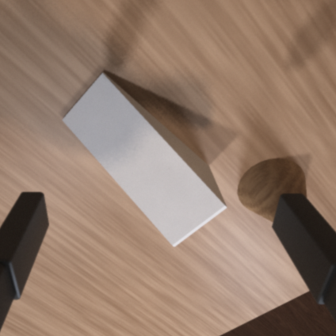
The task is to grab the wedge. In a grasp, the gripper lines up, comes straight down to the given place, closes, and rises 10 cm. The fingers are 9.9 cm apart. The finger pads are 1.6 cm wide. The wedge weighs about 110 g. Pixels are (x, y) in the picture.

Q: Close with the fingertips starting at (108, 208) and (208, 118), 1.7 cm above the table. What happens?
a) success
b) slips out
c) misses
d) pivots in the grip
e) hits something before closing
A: a
